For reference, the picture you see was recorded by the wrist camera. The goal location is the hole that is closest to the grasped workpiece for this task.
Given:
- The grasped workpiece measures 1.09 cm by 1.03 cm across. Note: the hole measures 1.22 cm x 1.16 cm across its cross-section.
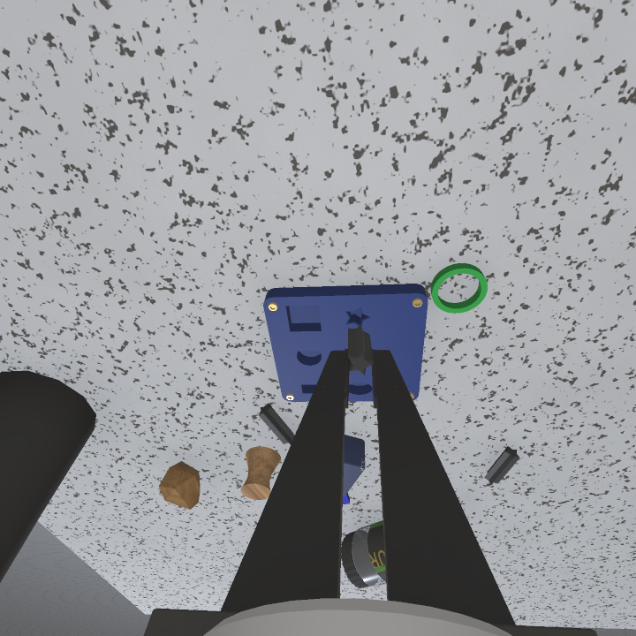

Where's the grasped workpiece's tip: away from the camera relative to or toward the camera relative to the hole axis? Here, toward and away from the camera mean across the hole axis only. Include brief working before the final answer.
Tip at (357, 334), hole at (357, 317)
Gap along the axis ≈ 21.1 mm
Pushed straight in, it lands at (357, 308)
Its miss has a component of 8.7 px toward the camera
Scale that way ≈ 1.5 px/mm
Offset = 8.7 / 1.5 = 5.8 mm
So: Toward
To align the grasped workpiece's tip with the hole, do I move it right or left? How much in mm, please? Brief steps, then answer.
Tip at (357, 334), hole at (357, 317)
Gap along the axis ≈ 21.1 mm
Pushed straight in, it lands at (357, 308)
Its miss has a component of 0.7 px right
Scale that way ≈ 1.87 px/mm
Offset = 0.7 / 1.87 = 0.4 mm
So: Left, 0.4 mm
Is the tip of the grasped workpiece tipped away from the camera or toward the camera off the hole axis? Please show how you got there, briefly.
If it were straight, the grasped workpiece would be seen about 40° from end-on
It's seen about 19° from end-on
Its back end leans 40 - 19 = 21° toward the camera, so its tip points away from the camera
So: Away
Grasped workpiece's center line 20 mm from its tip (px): (358, 349)
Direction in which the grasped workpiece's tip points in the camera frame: [0.06, -0.29, 0.95]
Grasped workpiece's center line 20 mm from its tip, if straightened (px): (358, 362)
